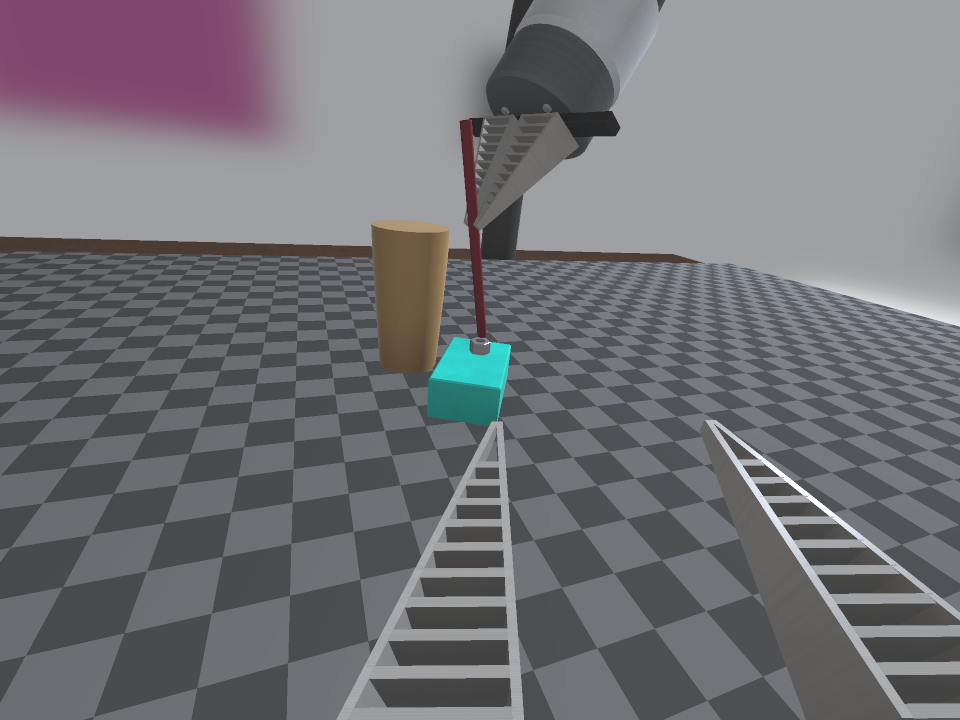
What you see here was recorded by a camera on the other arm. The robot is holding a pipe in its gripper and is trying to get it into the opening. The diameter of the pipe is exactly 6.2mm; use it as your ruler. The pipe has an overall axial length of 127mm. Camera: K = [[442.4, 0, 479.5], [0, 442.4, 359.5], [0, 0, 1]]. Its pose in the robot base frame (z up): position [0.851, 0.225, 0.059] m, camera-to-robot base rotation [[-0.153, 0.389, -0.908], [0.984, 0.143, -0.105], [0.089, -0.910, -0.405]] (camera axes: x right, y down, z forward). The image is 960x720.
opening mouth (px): (480, 340)
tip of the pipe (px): (482, 335)
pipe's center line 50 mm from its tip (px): (476, 264)
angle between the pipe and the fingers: 48°
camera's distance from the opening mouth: 29.5 cm
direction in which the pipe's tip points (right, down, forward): [0.07, 0.83, 0.56]
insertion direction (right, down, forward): [-0.09, 0.91, 0.40]
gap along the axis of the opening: 3.5 mm
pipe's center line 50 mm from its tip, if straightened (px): (489, 260)
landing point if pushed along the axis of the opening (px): (481, 340)

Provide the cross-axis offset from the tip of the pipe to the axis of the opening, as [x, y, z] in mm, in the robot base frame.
[0.8, -0.7, 0.0]

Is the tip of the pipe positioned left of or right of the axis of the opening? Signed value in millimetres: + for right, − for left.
0.8

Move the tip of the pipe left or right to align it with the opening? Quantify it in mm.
left, 0.8 mm

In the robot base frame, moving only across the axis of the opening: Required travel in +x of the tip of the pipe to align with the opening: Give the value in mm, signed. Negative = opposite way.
0.8

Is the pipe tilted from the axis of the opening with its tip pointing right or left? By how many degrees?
right, 9°

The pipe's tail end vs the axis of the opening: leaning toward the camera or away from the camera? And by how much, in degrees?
toward, 11°

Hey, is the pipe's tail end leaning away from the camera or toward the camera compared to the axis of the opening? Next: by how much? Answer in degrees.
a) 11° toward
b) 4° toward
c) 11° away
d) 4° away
a

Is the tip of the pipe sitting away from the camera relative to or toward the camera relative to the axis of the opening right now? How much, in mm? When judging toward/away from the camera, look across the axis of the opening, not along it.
away, 0.7 mm

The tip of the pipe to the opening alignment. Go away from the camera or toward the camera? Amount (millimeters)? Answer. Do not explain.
toward, 0.7 mm
